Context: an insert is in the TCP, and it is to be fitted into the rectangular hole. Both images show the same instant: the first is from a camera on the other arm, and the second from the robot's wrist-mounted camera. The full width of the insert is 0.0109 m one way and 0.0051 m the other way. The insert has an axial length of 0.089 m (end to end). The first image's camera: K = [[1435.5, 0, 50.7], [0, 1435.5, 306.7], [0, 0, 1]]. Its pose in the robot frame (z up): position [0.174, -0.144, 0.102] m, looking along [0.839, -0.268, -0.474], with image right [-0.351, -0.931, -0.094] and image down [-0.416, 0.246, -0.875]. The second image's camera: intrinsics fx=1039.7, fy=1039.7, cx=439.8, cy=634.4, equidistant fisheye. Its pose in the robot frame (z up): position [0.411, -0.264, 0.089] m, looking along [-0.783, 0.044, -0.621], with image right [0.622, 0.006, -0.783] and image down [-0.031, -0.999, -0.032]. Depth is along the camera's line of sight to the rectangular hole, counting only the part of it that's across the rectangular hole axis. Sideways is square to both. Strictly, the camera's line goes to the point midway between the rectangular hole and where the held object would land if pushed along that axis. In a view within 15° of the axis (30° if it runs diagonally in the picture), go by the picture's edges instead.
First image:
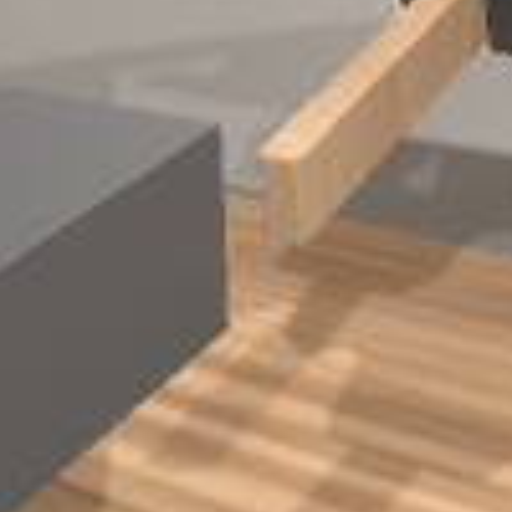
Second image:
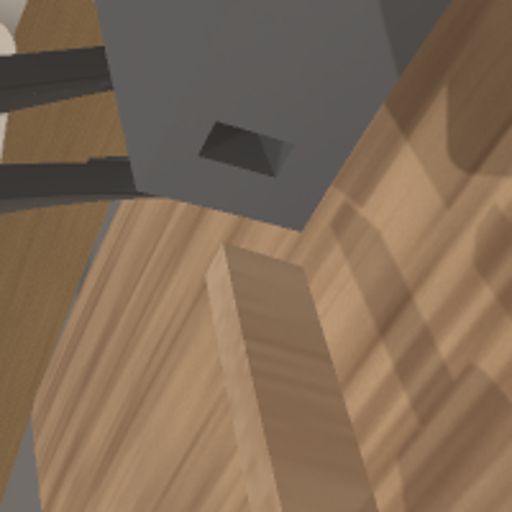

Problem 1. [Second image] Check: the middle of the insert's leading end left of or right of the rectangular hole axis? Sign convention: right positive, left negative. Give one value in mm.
-4.2
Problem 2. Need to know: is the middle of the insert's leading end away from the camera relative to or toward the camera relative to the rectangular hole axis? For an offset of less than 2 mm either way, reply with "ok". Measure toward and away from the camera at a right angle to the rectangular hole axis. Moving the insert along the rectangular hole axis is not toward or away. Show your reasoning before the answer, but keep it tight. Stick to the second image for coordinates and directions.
The second image: leading end at (254, 268), rectangular hole at (246, 150)
The first image: leading end at (280, 201), rectangular hole at (148, 203)
Let g be the gap along the axis, d the offset away from the second image's camera, and s the offset to the right in the second image
s ≈ -4.2 mm
In the second image it looks 14.1 mm out along the axis: 0.56 g + 0.83 d + 0.02 s = 14.1
In the first image it looks 8.2 mm across the axis (down is positive): 0.99 d + 0.16 s = 8.2
Solving: g = 12.0 mm, d = 9.0 mm
So: away
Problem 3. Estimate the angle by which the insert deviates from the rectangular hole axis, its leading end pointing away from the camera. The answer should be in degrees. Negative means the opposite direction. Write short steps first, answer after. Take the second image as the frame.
If it were straight, the insert would be seen about 40° from end-on
It's seen about 35° from end-on
Its back end leans 40 - 35 = 5° toward the camera, so its leading end points away from the camera
So: +5
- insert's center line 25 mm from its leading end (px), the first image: (372, 104)
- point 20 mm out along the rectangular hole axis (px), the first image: (242, 139)
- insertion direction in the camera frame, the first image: [-0.60, 0.43, -0.68]
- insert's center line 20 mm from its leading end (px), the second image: (279, 371)
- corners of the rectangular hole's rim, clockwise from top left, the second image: (215, 121), (295, 144), (275, 177), (197, 156)
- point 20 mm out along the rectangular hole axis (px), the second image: (283, 242)
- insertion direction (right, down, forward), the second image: [-0.33, -0.83, 0.46]
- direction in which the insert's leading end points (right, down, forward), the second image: [-0.26, -0.80, 0.54]
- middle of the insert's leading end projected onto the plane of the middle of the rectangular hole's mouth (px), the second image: (234, 213)
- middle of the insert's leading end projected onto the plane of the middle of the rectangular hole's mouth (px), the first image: (224, 244)
